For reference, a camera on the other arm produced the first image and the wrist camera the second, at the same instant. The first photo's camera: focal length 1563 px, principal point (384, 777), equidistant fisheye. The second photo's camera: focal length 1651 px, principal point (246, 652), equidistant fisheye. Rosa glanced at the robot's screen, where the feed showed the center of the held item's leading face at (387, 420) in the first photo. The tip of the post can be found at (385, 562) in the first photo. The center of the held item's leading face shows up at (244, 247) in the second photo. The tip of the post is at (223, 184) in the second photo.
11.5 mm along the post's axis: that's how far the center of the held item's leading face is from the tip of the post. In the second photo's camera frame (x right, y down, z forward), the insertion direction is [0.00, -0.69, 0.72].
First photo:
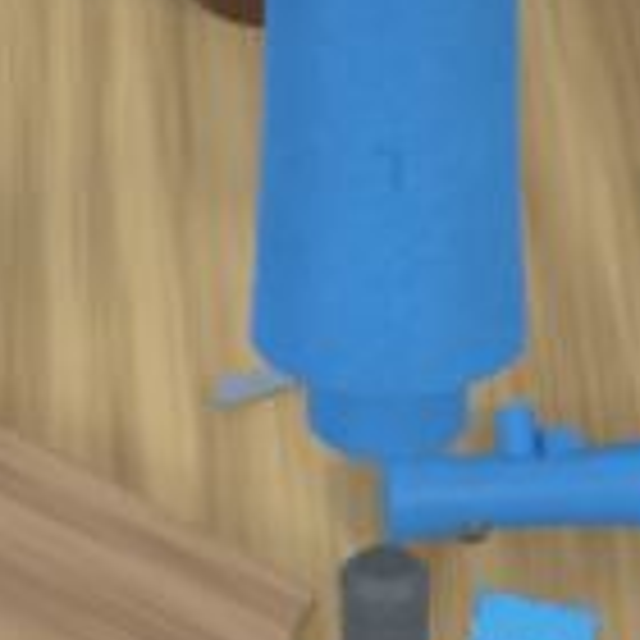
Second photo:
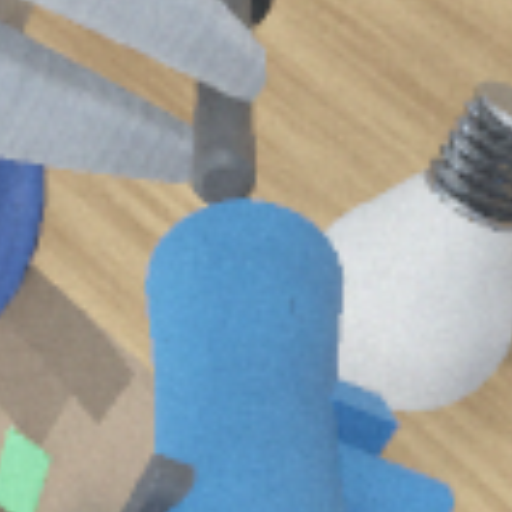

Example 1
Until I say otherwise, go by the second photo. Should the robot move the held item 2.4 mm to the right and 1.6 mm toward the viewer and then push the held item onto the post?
Not yet. That move goes the wrong way. Move the held item 2.4 mm to the left and 1.6 mm toward the viewer. Then slide it straight on.
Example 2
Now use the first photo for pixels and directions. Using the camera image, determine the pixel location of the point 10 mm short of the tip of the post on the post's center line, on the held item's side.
(385, 456)
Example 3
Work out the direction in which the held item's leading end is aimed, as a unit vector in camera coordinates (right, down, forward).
[-0.01, 0.72, 0.70]
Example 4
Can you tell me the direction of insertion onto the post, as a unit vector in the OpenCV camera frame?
[0.00, 0.71, 0.70]
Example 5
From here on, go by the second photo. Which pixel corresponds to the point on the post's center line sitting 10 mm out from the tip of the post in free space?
(222, 227)
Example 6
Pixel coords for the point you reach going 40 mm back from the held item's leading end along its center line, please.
(246, 474)
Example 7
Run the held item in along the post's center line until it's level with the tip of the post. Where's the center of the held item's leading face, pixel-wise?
(244, 197)
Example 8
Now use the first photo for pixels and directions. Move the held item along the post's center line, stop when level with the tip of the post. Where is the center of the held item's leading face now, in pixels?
(386, 541)
